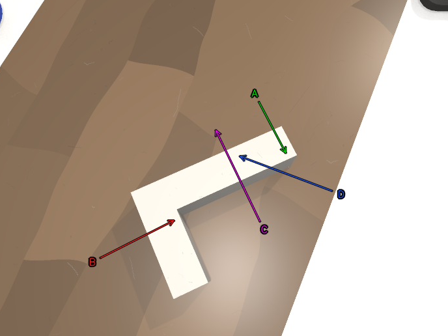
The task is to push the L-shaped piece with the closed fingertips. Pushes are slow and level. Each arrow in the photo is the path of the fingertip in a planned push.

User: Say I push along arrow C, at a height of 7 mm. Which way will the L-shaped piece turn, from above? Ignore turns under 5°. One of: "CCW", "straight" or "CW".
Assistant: CCW
